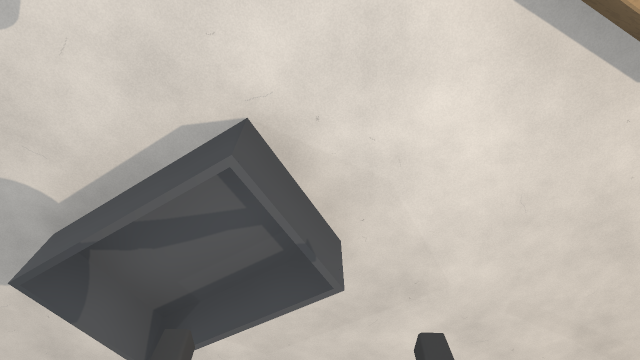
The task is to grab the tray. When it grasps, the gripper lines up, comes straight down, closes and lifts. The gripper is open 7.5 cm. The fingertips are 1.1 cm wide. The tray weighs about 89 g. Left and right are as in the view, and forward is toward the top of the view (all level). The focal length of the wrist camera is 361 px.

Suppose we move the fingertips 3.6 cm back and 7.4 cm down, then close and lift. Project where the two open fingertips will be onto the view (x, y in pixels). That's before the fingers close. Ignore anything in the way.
(243, 257) and (376, 260)

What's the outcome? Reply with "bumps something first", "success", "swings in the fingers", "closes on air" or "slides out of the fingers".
success
